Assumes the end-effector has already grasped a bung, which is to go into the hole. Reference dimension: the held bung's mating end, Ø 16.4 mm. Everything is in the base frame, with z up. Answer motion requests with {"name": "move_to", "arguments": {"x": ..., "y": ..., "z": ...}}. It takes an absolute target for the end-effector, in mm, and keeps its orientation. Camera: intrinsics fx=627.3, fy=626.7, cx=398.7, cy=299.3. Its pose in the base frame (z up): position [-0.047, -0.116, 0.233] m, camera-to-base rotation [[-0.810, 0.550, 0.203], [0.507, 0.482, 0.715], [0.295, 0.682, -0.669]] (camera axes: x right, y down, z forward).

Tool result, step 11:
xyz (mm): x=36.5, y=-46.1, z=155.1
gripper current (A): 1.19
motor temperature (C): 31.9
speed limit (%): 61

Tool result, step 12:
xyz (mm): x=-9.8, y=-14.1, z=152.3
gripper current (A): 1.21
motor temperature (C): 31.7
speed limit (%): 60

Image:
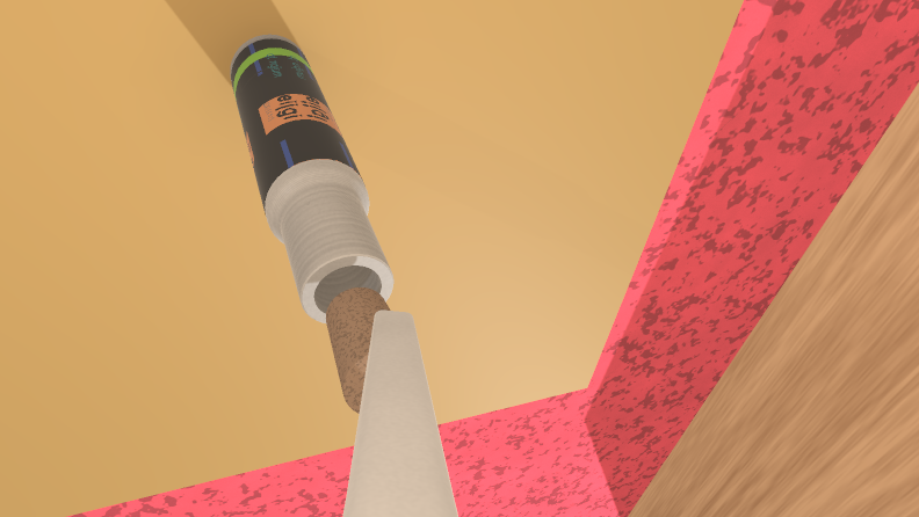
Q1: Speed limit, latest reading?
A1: 60%
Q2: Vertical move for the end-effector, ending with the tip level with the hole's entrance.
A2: {"name": "move_to", "arguments": {"x": -9.8, "y": -14.1, "z": 145.7}}
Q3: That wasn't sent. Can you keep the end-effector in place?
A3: {"name": "move_to", "arguments": {"x": -9.8, "y": -14.1, "z": 152.3}}
